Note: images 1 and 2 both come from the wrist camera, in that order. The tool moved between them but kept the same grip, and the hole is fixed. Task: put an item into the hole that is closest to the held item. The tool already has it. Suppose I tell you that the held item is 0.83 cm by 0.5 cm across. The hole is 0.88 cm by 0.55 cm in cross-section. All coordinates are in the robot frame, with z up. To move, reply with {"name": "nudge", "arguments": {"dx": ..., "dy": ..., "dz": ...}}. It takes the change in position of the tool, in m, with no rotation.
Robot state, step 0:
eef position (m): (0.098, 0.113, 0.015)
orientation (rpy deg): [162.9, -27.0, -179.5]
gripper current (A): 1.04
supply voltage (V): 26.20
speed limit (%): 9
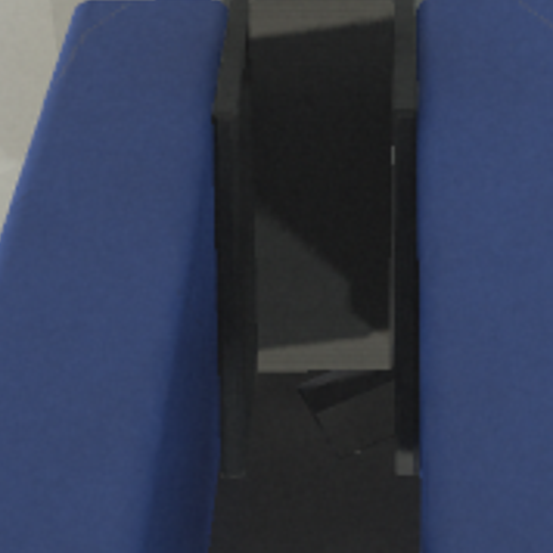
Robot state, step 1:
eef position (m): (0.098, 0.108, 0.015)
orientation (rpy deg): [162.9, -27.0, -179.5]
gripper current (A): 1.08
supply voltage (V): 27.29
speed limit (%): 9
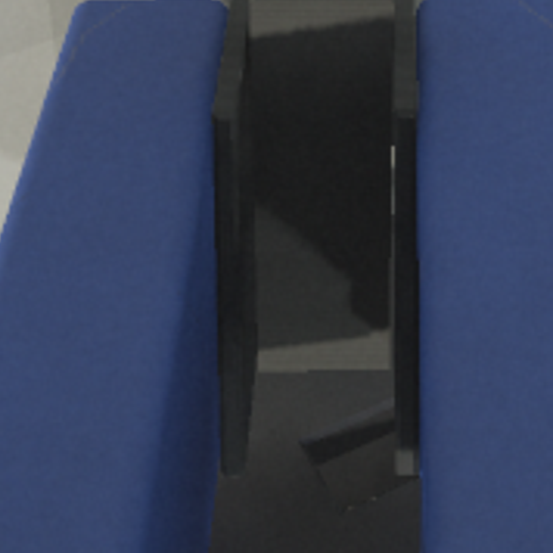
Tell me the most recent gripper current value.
1.08 A
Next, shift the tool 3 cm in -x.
{"name": "nudge", "arguments": {"dx": -0.030, "dy": 0.000, "dz": 0.000}}
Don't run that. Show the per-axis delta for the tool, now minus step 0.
(0.000, -0.005, 0.000)
